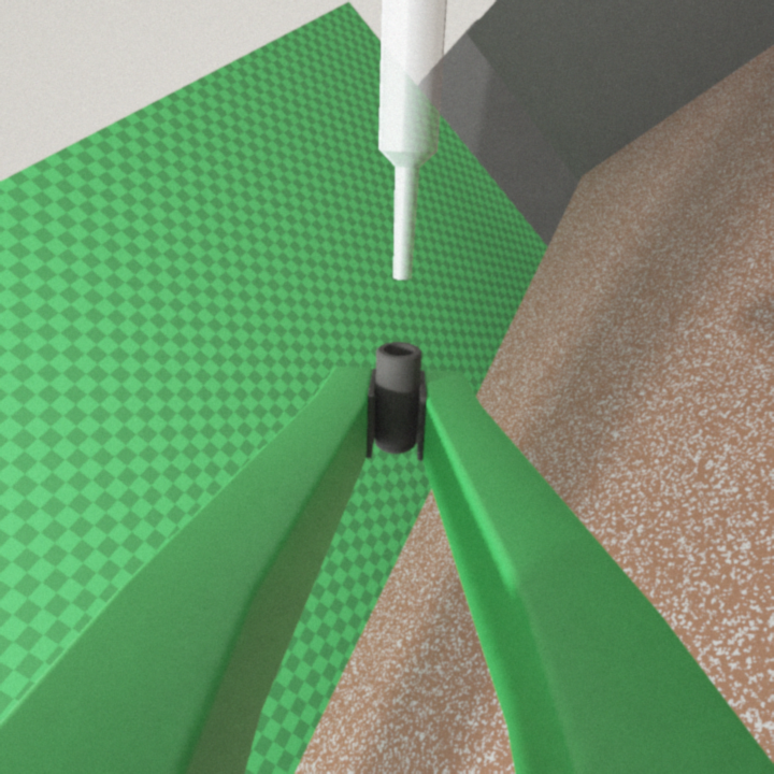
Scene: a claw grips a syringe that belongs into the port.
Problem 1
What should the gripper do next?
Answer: It's lined up and straight, so push it straight in.
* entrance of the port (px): x=399, y=349
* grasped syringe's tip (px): x=402, y=277
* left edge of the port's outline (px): x=383, y=349
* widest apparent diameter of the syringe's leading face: 17 px
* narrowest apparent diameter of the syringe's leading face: 5 px
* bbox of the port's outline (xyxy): [383, 343, 415, 356]
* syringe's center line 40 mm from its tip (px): x=412, y=55
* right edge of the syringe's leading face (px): x=411, y=277
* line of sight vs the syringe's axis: 75°
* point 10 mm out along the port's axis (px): x=401, y=306
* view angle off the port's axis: 67°
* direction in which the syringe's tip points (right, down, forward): [-0.03, 0.89, 0.45]
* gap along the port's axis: 16.3 mm
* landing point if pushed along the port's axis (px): x=399, y=349
